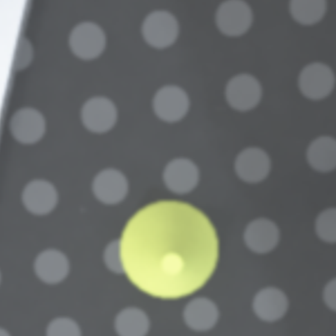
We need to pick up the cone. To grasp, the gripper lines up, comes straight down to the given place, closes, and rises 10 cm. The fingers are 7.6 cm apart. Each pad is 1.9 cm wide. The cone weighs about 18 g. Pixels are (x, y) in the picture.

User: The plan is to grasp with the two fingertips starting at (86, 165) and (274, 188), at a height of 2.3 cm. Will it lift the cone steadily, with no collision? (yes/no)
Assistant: no
